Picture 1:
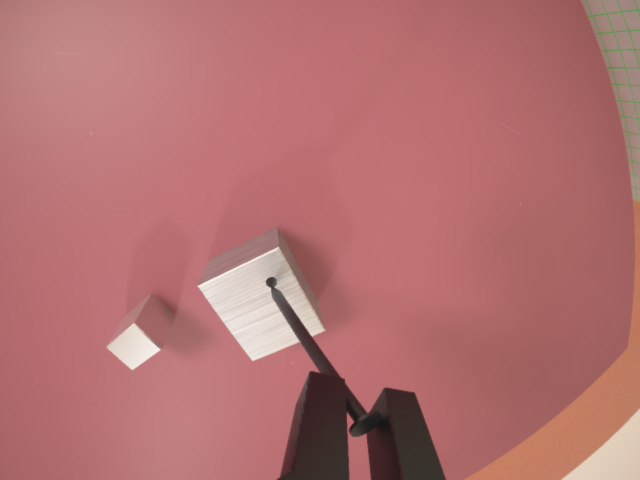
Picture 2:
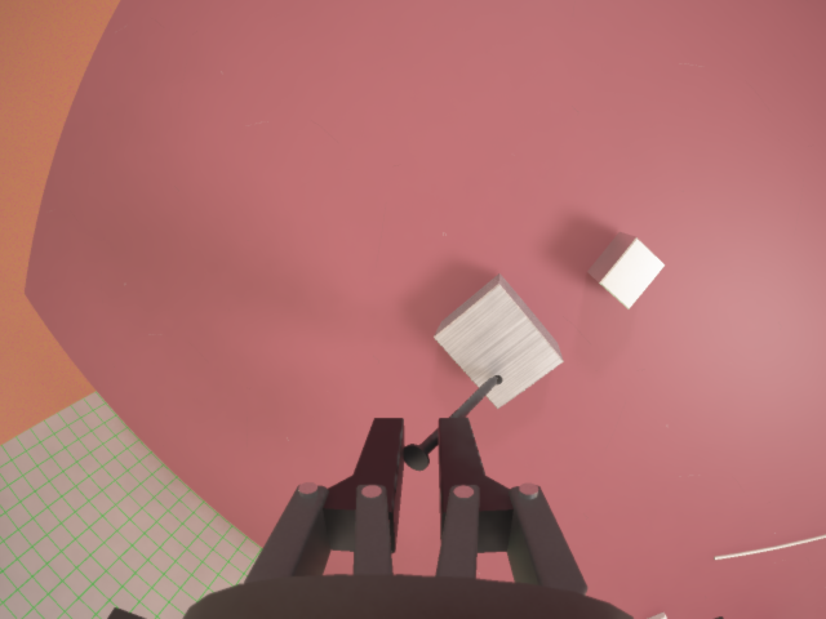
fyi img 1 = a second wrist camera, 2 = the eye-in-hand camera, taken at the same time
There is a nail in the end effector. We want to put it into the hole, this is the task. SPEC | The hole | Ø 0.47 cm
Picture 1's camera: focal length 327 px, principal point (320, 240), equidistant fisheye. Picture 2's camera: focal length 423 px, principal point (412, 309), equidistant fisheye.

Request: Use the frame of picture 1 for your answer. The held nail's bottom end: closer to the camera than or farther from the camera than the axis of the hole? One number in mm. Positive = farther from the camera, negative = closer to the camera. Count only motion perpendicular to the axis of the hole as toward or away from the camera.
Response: 1.6
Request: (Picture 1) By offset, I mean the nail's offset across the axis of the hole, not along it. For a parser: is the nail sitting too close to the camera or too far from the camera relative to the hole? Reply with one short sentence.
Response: It is too far from the camera.
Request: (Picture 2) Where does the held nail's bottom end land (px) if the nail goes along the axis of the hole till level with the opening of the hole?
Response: (497, 376)
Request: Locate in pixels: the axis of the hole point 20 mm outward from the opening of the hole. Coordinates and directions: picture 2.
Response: (496, 400)
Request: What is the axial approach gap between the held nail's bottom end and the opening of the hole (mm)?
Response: 0.3 mm
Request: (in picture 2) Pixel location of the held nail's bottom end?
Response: (497, 376)
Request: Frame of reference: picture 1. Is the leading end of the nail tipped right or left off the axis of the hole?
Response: Left
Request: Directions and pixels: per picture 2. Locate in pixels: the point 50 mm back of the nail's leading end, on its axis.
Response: (443, 430)
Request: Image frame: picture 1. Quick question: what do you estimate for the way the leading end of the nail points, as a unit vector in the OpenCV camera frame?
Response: [-0.45, -0.41, 0.80]
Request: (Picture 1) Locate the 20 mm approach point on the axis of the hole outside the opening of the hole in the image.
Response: (272, 310)
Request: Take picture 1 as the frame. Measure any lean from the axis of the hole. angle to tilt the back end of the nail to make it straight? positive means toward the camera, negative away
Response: +4.8°
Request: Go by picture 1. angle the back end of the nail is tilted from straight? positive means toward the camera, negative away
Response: -4.8°
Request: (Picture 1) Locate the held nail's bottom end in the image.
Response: (271, 286)
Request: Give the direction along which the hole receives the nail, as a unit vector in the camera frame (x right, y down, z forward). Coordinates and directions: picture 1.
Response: [-0.14, -0.35, 0.93]
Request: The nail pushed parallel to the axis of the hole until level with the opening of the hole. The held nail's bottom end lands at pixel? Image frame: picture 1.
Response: (271, 286)
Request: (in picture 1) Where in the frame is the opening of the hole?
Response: (271, 282)
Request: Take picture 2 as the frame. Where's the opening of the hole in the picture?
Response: (497, 379)
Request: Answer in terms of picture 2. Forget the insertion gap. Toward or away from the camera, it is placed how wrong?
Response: Too much toward the camera
